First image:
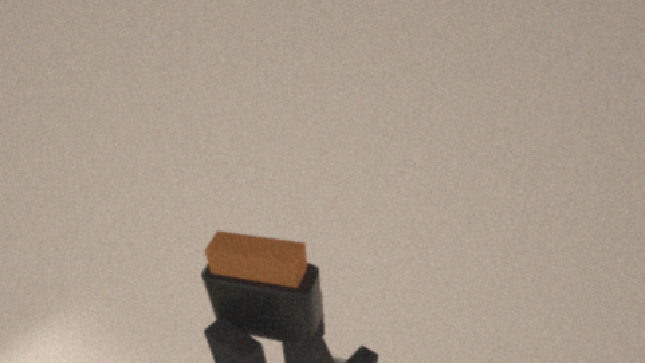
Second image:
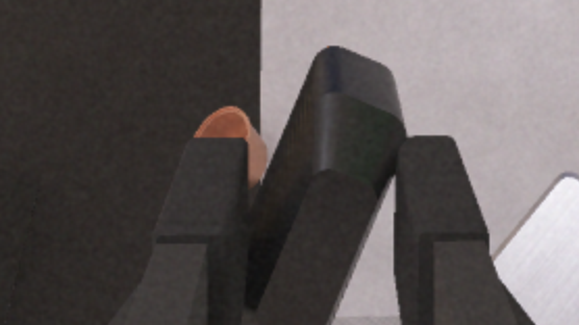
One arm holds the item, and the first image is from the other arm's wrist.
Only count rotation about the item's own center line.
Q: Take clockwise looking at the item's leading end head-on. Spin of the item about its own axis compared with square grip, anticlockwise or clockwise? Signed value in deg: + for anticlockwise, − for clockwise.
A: 23

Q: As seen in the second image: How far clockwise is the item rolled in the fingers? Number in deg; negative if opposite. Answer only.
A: 23

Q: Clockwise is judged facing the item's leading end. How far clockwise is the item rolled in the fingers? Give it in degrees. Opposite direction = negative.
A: -23

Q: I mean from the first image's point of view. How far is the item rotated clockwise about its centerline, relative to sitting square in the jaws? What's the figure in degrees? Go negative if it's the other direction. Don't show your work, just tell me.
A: -23
